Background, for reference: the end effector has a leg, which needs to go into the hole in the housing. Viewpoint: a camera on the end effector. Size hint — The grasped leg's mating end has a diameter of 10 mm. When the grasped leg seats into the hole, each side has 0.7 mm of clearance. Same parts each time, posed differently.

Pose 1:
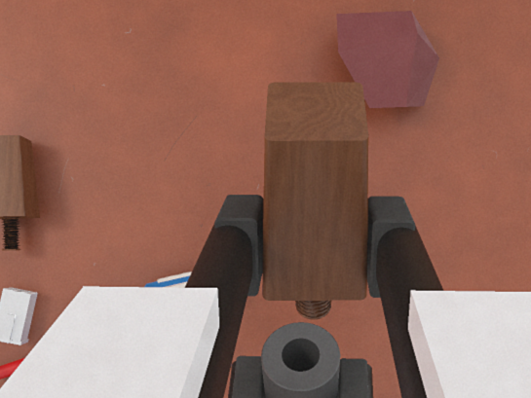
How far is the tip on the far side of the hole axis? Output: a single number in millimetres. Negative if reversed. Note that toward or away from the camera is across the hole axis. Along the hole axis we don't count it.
2.1

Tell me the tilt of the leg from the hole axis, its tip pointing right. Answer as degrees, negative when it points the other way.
0
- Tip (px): [313, 305]
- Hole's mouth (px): [300, 354]
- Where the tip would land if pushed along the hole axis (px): [313, 348]

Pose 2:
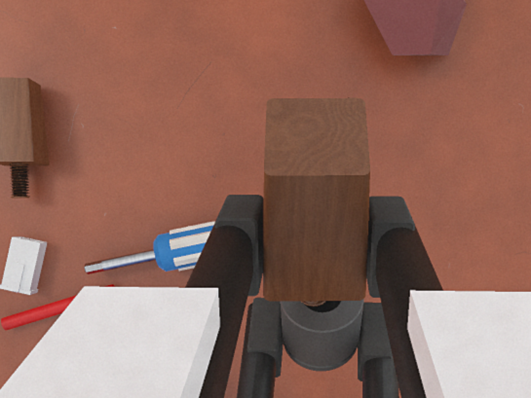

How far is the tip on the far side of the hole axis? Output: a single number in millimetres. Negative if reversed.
0.1

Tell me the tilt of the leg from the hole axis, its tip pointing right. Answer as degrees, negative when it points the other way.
0
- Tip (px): [313, 291]
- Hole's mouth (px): [321, 295]
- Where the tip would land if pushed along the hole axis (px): [313, 294]

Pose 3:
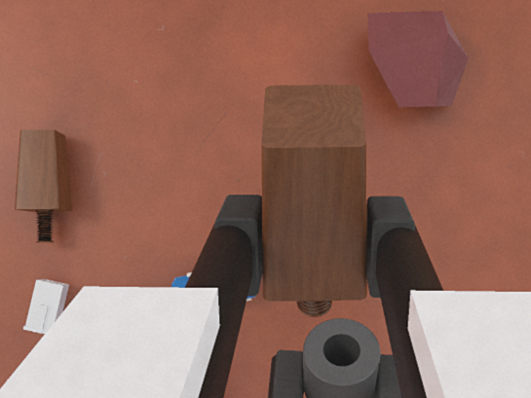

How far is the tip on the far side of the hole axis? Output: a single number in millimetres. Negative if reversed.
-0.6

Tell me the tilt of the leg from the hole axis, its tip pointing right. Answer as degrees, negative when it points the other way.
0
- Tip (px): [314, 303]
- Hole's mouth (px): [341, 349]
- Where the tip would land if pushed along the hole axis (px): [314, 350]

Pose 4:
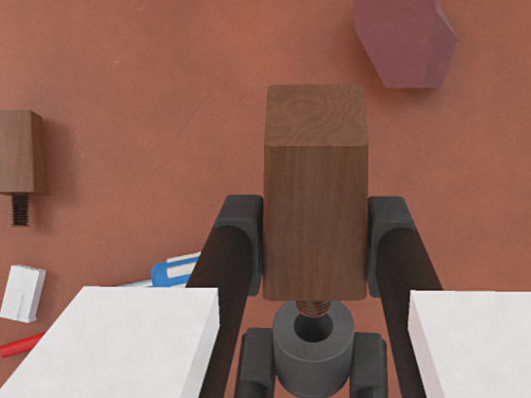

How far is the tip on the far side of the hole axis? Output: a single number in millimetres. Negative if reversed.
0.0

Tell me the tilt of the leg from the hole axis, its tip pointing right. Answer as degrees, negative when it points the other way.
0
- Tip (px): [313, 303]
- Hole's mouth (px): [313, 325]
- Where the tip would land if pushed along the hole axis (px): [313, 325]

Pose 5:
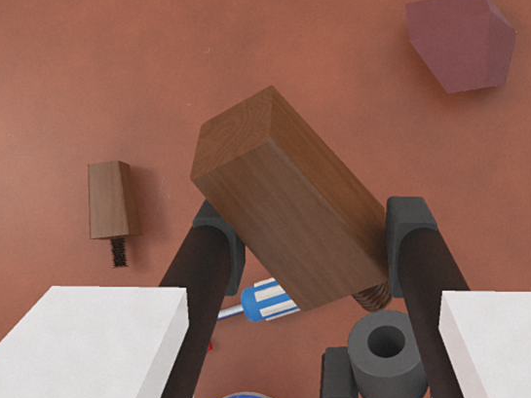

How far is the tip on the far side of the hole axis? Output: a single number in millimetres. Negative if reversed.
-2.1

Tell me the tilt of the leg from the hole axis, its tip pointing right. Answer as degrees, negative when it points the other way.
22
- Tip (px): [378, 297]
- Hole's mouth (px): [386, 341]
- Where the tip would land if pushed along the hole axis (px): [386, 347]

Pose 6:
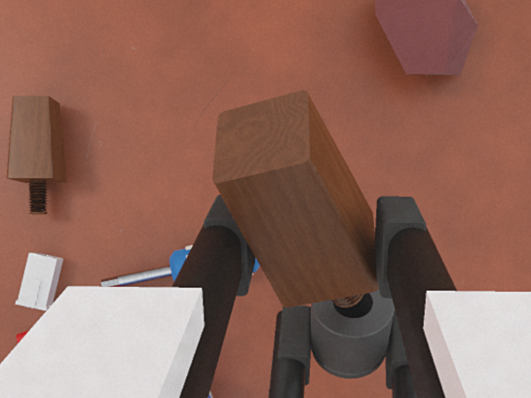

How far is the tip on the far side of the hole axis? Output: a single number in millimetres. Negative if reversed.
-0.9

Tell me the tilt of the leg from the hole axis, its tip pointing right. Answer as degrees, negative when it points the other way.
17
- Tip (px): [347, 292]
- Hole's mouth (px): [352, 301]
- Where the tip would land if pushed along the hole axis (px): [346, 303]

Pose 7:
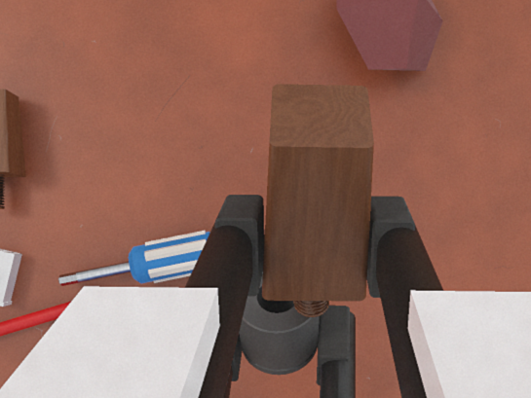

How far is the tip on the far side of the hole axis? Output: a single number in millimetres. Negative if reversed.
-3.1

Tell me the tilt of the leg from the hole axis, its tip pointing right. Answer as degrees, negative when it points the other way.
-1
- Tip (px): [311, 303]
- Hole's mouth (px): [277, 296]
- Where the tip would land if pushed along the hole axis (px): [311, 304]

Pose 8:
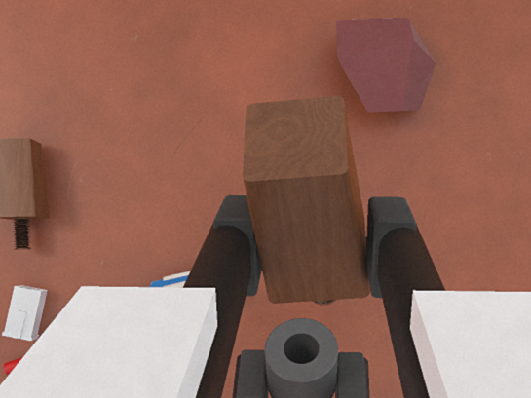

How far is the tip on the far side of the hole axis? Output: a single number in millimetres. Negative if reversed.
-0.8

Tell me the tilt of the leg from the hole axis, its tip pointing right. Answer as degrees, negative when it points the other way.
6
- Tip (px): [324, 290]
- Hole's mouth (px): [301, 348]
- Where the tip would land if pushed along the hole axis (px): [322, 350]
